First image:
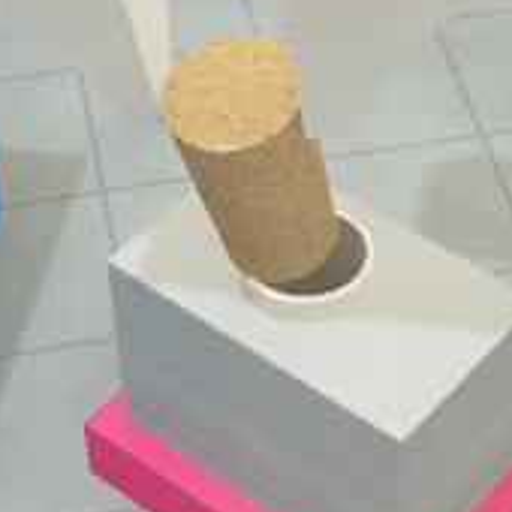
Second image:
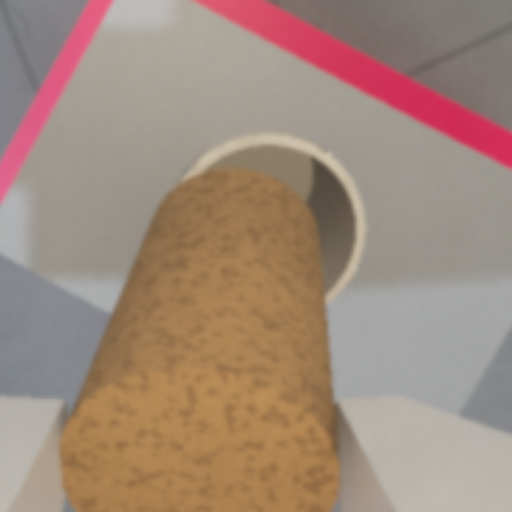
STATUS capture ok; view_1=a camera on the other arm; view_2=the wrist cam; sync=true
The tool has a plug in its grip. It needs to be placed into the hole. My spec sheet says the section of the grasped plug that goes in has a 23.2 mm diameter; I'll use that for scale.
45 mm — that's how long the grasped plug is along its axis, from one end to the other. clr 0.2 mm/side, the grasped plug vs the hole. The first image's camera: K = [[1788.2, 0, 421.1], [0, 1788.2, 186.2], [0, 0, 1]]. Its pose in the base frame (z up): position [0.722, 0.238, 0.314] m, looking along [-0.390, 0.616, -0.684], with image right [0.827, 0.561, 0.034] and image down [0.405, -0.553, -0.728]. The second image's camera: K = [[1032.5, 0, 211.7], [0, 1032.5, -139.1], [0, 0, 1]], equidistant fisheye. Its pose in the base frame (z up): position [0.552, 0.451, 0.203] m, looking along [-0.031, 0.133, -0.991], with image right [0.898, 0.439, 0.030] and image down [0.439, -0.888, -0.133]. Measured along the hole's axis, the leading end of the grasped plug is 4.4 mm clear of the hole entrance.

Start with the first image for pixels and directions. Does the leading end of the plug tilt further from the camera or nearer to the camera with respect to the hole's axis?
Further

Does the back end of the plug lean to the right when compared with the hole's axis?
No
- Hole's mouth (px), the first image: (305, 251)
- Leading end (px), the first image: (281, 233)
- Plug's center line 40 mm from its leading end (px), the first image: (238, 110)
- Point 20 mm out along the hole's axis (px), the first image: (304, 174)
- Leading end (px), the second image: (233, 244)
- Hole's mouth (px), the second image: (266, 232)
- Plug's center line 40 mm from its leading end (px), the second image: (203, 441)
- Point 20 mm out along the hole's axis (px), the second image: (281, 272)
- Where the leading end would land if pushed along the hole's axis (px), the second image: (232, 236)
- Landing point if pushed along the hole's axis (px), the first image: (281, 250)

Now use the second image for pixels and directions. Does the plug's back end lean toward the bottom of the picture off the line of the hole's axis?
Yes

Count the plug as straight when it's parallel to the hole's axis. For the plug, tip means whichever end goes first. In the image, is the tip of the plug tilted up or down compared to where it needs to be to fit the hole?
up
